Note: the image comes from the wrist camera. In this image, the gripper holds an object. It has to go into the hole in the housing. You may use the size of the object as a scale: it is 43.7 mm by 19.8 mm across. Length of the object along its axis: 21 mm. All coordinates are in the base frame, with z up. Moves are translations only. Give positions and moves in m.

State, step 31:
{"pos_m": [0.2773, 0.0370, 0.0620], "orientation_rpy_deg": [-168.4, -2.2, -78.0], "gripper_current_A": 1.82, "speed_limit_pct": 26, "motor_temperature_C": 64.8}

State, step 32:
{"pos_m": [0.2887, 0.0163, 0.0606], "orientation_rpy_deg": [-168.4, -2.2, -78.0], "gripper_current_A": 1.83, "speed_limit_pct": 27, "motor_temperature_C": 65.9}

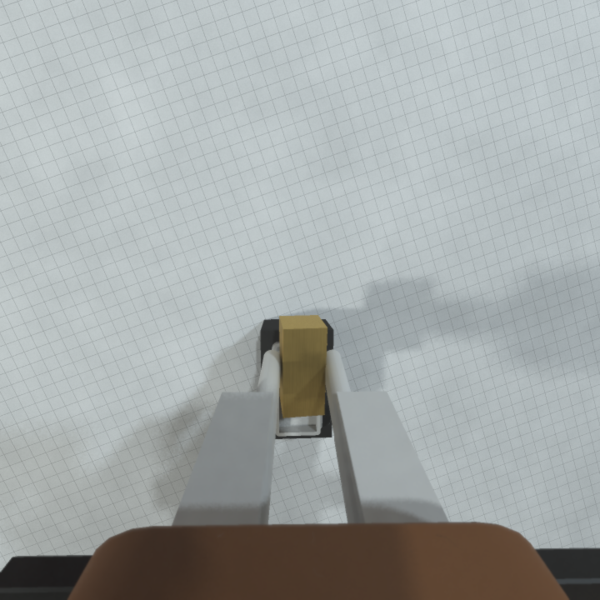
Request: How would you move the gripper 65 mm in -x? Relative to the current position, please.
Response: [-0.0650, 0.0000, 0.0000]

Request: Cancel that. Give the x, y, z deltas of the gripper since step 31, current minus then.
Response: [0.0114, -0.0207, -0.0014]
